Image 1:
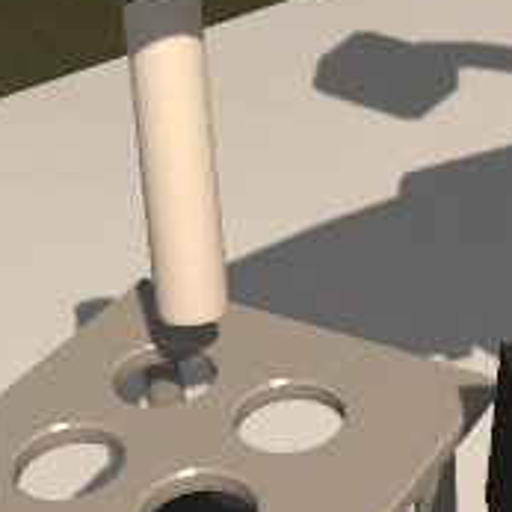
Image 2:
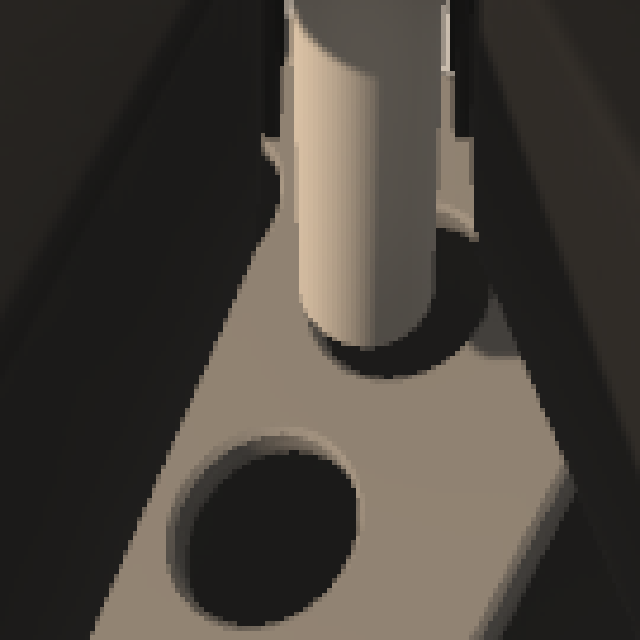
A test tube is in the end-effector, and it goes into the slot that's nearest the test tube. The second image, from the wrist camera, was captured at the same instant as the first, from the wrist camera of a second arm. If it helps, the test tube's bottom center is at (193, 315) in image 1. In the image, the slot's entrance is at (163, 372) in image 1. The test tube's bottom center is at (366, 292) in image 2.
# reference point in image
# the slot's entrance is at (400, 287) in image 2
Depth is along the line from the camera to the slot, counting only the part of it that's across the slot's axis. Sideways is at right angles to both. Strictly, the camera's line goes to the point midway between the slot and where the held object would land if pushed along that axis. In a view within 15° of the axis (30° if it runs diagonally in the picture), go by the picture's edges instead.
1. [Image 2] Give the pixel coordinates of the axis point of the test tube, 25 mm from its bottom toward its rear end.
(367, 62)
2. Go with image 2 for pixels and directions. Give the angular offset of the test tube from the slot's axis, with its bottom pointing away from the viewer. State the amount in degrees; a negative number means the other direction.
8
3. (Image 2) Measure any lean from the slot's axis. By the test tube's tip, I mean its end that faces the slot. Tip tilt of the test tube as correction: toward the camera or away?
As correction, the tip should be tilted 8° toward the camera.
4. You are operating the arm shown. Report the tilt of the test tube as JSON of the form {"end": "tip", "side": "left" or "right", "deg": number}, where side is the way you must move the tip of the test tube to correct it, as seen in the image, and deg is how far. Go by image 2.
{"end": "tip", "side": "right", "deg": 15}
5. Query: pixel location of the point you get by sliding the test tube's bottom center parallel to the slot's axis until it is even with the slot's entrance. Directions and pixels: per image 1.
(201, 370)
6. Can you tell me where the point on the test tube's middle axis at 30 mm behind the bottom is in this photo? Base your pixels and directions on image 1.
(166, 48)
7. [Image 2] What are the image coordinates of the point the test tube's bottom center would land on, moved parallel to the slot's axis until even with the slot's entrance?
(402, 351)
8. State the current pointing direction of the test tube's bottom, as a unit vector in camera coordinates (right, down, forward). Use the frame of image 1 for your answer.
[0.09, 0.96, 0.26]
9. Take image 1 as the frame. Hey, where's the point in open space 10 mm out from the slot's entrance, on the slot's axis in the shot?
(151, 301)
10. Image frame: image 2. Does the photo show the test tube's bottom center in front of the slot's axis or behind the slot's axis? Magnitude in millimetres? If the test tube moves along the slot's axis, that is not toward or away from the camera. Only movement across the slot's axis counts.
In front, 4.0 mm
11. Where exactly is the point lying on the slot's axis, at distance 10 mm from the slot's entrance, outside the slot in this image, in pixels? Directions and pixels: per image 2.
(354, 209)
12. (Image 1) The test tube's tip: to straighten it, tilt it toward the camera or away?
Away, by 17°.
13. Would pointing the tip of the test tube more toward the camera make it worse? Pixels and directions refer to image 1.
Yes
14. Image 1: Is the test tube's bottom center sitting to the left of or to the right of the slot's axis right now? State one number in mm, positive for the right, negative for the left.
4.4
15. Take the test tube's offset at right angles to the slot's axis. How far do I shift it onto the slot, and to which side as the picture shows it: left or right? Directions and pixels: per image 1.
4.4 mm to the left
